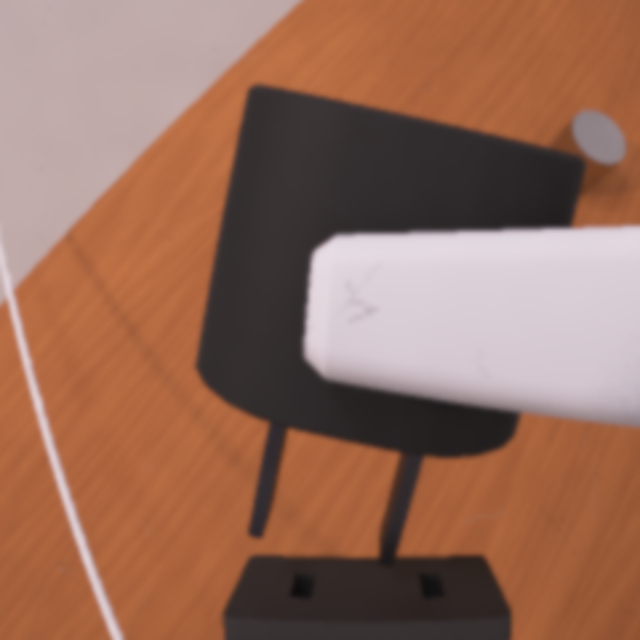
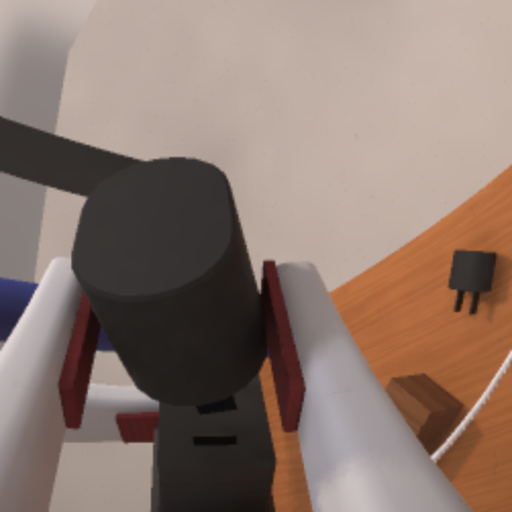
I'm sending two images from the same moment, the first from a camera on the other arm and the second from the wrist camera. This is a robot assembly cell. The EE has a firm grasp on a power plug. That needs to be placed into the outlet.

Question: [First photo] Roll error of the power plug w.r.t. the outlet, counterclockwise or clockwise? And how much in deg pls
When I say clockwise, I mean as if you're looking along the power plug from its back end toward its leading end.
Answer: 1° clockwise

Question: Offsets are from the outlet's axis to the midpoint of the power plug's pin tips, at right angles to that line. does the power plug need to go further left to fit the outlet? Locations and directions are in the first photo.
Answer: no

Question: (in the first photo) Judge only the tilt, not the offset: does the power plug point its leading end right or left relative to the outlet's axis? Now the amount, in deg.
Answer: 12° left

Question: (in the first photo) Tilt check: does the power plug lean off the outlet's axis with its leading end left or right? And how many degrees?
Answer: 12° left

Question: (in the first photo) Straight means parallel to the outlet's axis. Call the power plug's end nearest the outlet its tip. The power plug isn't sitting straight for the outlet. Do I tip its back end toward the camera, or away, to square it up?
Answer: Away

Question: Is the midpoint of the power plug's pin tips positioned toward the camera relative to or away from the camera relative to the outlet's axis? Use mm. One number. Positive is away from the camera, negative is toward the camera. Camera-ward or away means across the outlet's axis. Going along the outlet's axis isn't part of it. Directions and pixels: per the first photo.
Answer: 1

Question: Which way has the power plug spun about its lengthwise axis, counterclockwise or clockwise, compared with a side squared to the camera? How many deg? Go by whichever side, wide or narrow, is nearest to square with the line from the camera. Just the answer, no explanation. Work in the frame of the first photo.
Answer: 2° counterclockwise
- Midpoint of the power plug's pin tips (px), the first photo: [322, 538]
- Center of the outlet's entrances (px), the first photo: [367, 586]
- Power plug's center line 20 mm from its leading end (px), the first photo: [365, 355]
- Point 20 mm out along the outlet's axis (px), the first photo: [367, 392]
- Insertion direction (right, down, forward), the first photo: [0.00, 0.99, -0.16]
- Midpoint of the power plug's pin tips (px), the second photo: [216, 381]
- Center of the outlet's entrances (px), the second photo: [213, 415]
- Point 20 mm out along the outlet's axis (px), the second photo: [216, 335]
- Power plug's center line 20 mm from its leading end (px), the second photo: [189, 316]
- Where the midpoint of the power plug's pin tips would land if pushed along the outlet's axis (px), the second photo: [215, 399]
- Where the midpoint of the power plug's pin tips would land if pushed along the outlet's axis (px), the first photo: [323, 583]
